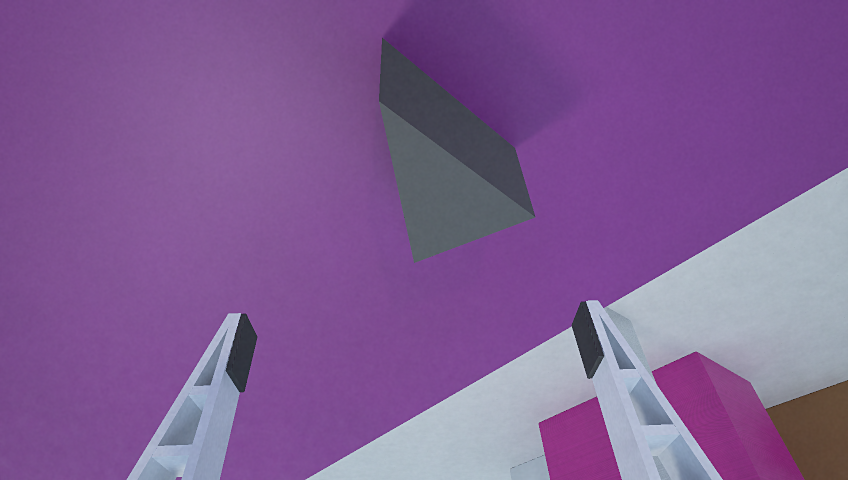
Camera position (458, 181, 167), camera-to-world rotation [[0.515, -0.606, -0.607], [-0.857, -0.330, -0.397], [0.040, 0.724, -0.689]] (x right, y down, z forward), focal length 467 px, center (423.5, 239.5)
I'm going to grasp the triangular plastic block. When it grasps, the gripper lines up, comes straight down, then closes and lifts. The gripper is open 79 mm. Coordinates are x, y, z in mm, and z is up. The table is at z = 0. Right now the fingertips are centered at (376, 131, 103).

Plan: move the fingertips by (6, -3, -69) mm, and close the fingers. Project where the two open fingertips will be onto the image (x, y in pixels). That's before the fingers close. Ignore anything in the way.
(308, 144) and (540, 137)

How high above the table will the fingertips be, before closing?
33 mm

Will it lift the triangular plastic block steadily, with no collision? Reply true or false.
true

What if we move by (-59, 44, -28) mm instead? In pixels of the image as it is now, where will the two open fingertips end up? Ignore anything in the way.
(82, 306) and (328, 298)

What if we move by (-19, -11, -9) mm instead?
(276, 340) and (546, 330)

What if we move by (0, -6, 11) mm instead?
(269, 374) and (608, 361)

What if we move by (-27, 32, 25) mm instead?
(40, 450) and (410, 434)
